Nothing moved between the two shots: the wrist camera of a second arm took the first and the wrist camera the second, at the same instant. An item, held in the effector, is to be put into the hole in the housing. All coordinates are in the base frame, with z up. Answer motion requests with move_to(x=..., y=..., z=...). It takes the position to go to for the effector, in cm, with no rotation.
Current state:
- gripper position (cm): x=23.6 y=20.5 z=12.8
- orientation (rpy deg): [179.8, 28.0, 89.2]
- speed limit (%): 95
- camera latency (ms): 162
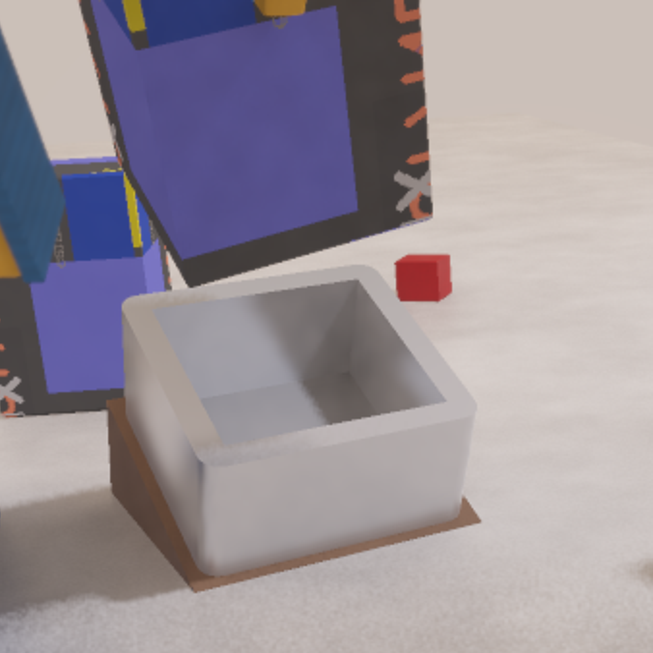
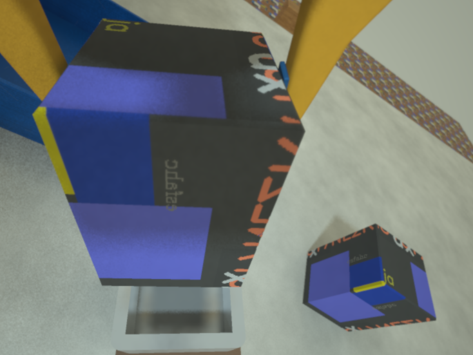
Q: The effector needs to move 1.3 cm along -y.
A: move_to(x=23.6, y=19.2, z=12.8)
